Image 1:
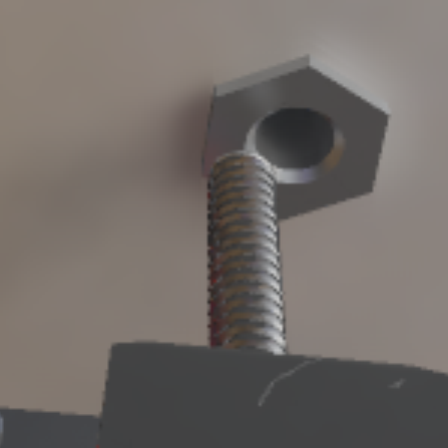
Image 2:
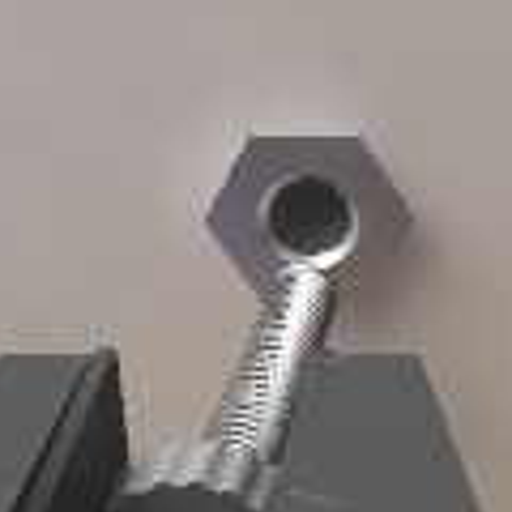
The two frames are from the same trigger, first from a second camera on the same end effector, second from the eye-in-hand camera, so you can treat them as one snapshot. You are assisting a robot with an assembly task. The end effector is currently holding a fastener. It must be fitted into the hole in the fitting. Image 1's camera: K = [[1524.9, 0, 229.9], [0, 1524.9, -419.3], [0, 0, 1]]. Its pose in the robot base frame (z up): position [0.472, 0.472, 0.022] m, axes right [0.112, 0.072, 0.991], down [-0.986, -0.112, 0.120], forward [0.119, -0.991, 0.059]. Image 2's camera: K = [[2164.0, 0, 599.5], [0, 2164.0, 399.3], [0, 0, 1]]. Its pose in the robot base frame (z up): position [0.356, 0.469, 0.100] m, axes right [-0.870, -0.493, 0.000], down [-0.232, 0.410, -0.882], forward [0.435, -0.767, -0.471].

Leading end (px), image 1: (241, 175)
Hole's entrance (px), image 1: (294, 145)
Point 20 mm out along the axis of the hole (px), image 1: (309, 379)
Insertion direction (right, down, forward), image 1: [-0.01, -0.39, 0.92]
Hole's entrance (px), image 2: (308, 221)
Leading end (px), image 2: (306, 293)
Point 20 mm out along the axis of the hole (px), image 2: (270, 346)
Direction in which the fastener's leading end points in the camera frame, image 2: [0.05, -0.47, 0.88]
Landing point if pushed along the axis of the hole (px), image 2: (312, 273)
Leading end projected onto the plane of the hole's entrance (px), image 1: (240, 140)
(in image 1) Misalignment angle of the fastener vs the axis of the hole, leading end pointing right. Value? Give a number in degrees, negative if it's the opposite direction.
-1
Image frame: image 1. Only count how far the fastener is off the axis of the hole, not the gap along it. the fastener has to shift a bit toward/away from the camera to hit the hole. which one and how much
away, 0.7 mm
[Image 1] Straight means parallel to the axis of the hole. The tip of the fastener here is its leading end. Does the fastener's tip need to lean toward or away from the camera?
It needs to lean toward the camera.
